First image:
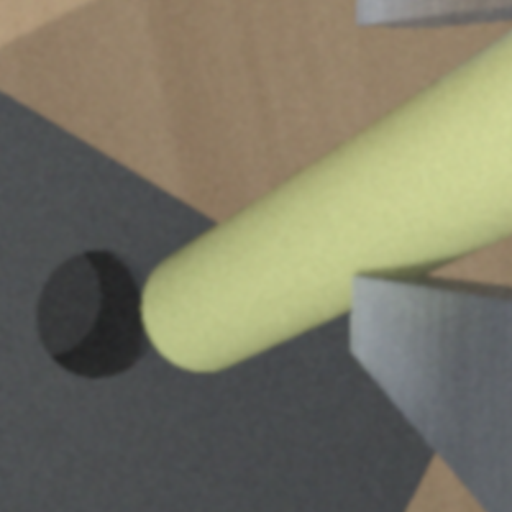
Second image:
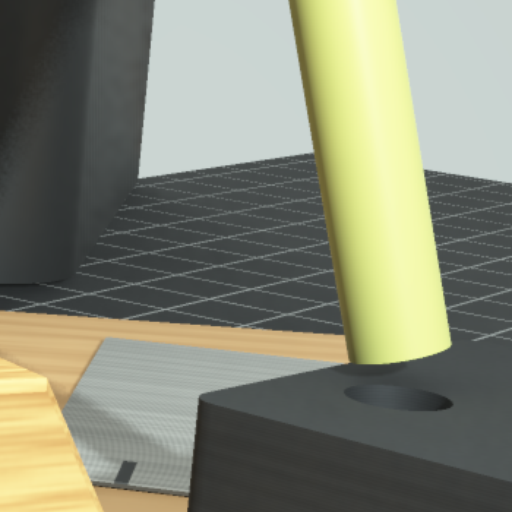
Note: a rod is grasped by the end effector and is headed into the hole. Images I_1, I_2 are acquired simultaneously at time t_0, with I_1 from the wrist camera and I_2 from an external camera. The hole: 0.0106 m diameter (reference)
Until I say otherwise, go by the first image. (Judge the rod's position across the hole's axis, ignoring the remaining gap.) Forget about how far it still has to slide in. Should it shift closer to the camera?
Yes

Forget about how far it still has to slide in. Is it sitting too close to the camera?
No

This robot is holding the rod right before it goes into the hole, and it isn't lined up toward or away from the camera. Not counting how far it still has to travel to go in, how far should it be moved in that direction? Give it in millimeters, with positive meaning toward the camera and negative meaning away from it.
+7.5 mm

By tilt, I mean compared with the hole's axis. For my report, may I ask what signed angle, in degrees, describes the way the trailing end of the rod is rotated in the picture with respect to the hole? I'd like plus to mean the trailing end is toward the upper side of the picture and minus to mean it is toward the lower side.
+15°

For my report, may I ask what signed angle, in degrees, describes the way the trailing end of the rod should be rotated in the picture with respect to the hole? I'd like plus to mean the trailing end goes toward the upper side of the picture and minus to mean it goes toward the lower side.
-15°

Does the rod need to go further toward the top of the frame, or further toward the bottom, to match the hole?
Further toward the bottom

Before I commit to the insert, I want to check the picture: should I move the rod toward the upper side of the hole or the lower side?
Move it toward the lower side in the picture.

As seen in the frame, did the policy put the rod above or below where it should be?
Above
